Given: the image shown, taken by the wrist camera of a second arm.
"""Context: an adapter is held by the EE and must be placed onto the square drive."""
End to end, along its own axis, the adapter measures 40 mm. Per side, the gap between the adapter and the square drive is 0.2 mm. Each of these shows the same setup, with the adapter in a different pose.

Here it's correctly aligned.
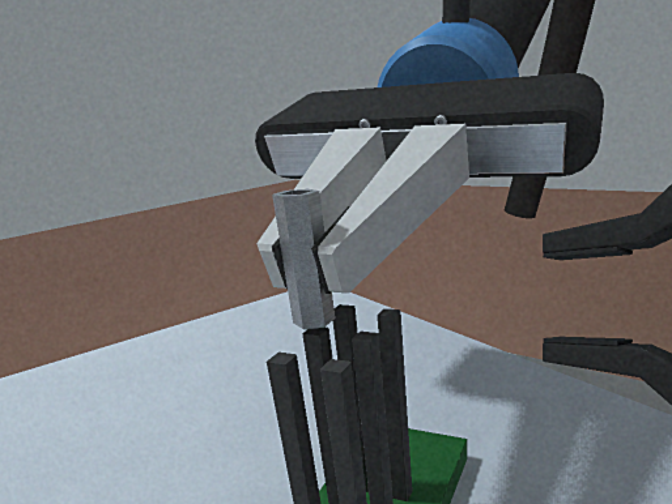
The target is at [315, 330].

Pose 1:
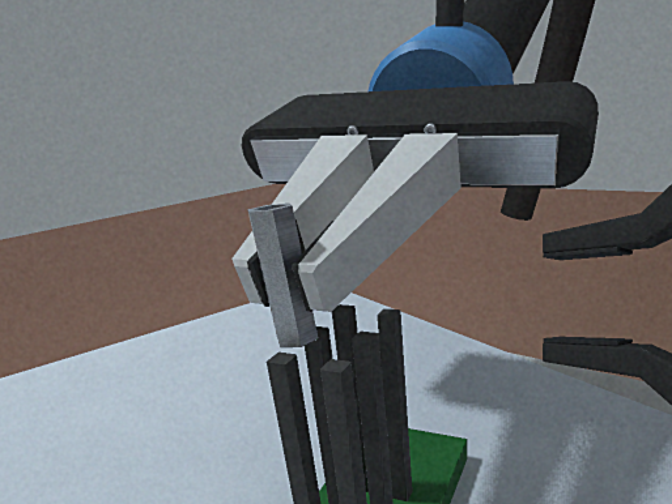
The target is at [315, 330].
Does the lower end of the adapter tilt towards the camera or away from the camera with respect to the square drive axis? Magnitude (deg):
2° towards
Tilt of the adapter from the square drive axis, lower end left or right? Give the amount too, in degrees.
3° right
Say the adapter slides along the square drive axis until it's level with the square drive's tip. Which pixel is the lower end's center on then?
[298, 341]
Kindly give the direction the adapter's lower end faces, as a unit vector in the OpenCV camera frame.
[0.11, 0.92, 0.37]

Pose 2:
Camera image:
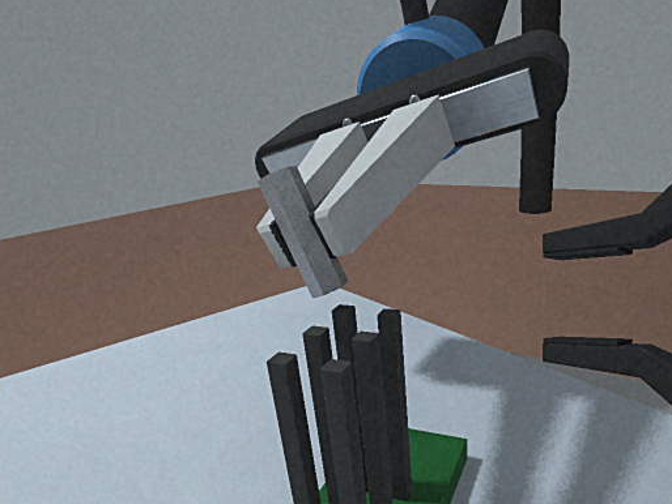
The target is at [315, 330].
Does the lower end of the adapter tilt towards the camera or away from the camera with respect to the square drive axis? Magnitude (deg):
13° towards
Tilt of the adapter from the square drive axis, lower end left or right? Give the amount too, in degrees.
17° right
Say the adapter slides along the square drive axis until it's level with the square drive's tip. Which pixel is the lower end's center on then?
[334, 316]
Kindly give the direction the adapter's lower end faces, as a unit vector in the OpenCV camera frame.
[0.38, 0.89, 0.23]

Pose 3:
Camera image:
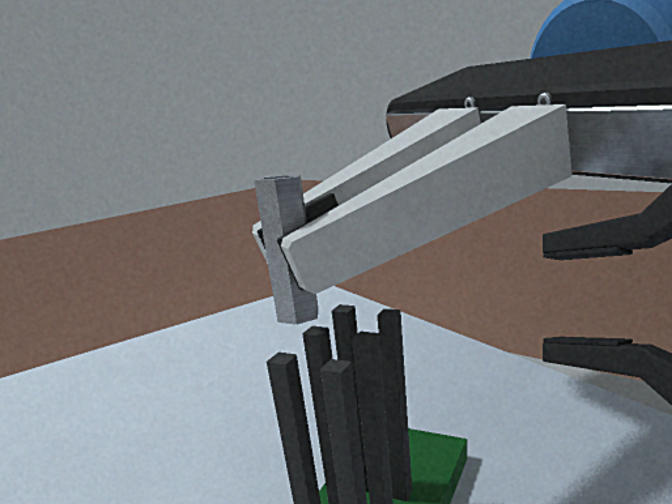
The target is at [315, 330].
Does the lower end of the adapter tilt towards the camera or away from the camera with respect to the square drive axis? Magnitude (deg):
2° towards
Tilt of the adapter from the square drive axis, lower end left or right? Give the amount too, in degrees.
0°
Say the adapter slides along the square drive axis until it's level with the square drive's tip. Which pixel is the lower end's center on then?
[302, 342]
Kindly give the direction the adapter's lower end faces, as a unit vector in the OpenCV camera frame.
[0.06, 0.93, 0.37]

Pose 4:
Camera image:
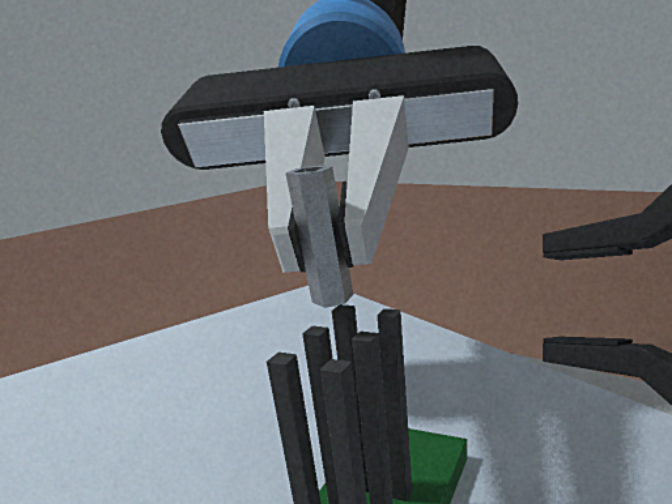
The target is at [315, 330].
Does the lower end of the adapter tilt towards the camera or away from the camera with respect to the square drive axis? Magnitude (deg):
3° away
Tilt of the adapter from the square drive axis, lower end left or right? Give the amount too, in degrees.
3° right
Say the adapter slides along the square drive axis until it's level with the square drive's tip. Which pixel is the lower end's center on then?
[336, 325]
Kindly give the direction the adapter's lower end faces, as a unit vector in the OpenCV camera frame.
[0.10, 0.89, 0.45]

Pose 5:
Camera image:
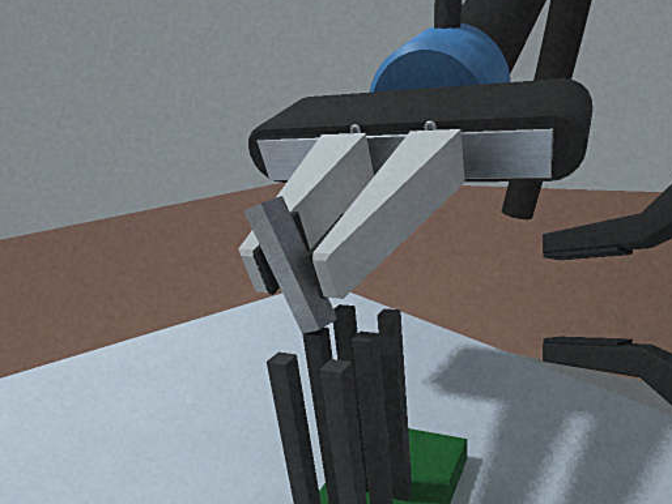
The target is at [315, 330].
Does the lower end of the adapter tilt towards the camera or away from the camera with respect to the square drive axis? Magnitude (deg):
11° towards
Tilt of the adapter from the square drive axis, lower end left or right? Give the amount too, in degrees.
16° right
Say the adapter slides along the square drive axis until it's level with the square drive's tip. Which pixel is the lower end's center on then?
[320, 331]
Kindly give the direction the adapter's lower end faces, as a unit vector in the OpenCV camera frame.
[0.36, 0.89, 0.27]

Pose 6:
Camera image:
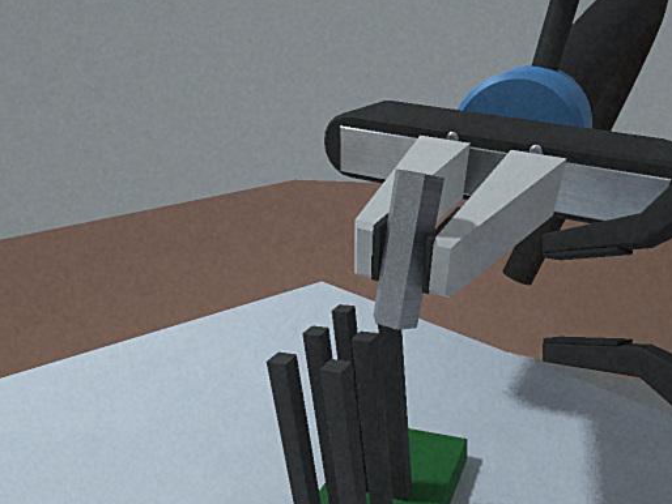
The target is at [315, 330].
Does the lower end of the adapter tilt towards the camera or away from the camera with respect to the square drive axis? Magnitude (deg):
4° towards
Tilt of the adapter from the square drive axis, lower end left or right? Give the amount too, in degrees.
13° left
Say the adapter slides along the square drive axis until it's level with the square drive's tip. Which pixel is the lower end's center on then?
[396, 352]
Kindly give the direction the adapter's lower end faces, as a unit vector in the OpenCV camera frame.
[-0.17, 0.94, 0.30]

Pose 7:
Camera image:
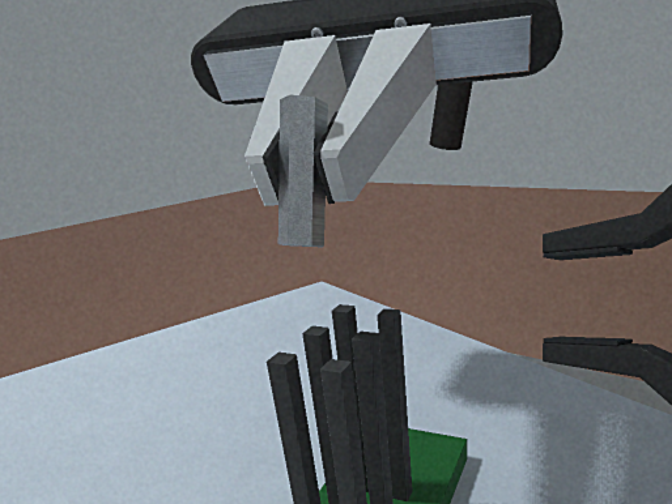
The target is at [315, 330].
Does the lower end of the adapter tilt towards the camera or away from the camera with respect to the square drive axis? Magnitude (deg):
13° towards
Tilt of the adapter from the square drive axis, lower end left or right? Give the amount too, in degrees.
9° left
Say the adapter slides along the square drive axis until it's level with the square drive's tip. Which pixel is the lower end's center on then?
[313, 332]
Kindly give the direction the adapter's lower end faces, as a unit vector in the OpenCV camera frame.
[-0.06, 0.99, 0.16]
